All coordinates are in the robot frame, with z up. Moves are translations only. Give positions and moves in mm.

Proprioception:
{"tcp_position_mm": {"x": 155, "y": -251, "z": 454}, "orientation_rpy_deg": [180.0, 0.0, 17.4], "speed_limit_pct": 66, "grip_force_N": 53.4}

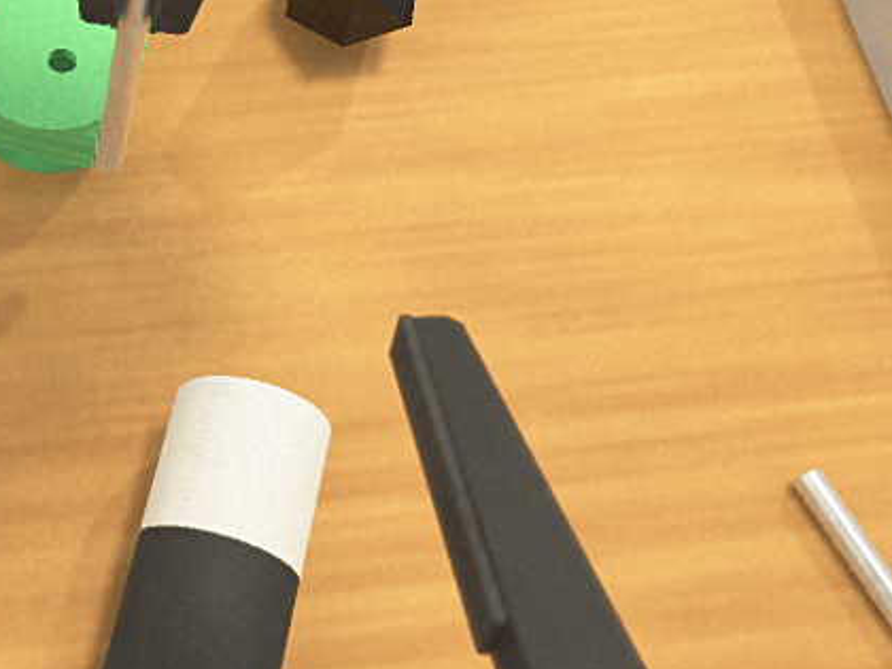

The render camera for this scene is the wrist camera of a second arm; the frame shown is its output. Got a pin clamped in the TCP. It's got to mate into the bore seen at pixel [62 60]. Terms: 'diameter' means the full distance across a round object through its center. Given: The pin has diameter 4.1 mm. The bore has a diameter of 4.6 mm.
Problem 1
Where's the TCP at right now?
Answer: {"x": 155, "y": -251, "z": 454}
